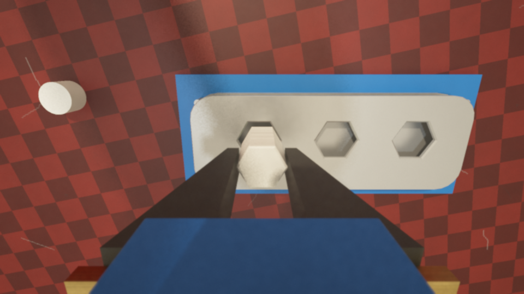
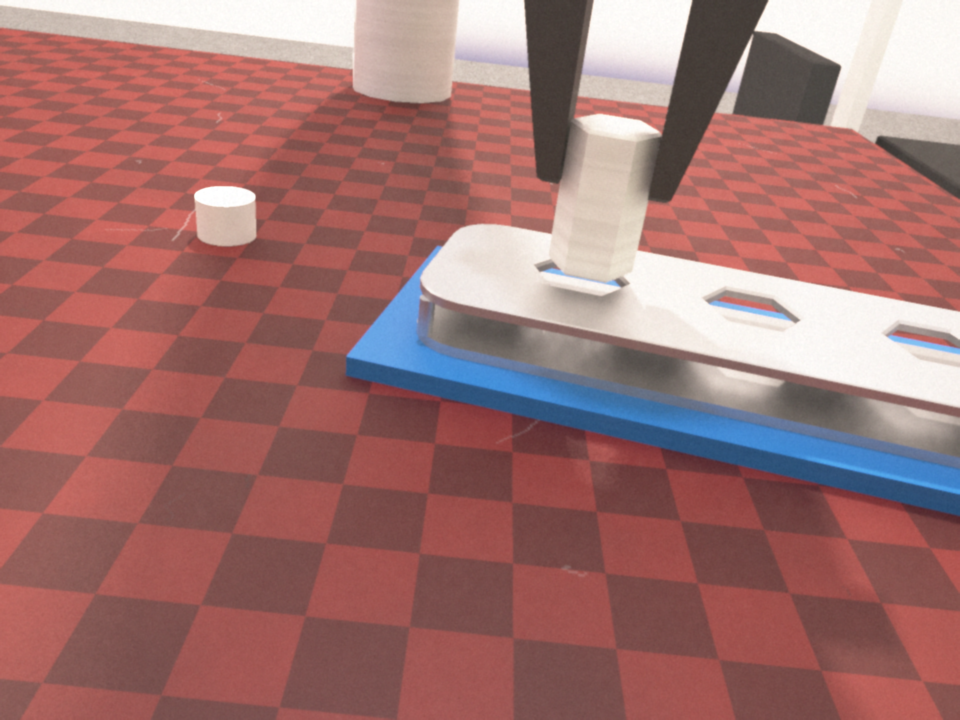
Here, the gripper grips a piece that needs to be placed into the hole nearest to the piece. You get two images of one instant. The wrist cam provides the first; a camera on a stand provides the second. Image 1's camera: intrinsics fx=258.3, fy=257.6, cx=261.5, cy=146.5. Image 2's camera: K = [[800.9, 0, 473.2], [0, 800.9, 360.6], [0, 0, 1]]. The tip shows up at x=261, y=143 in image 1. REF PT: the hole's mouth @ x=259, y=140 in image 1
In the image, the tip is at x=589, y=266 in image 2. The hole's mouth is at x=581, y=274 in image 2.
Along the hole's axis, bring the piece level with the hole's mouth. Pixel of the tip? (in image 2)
x=587, y=276
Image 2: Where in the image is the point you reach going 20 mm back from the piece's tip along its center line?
x=600, y=209
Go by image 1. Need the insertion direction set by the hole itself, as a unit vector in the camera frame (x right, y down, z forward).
[0.00, -0.31, 0.95]
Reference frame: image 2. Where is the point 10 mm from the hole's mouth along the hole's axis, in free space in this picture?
x=586, y=246
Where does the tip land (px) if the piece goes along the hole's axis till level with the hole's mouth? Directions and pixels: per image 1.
x=261, y=141
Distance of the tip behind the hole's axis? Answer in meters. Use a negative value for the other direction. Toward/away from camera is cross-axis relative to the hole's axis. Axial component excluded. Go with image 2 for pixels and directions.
-0.0009
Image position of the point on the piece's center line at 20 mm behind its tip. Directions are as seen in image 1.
x=261, y=152
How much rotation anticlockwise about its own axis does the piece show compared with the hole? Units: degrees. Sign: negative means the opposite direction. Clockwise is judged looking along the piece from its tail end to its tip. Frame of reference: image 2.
0
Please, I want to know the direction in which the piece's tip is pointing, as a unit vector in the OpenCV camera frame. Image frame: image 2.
[-0.11, 0.86, 0.50]
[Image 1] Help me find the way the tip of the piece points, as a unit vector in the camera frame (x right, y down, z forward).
[0.00, -0.31, 0.95]
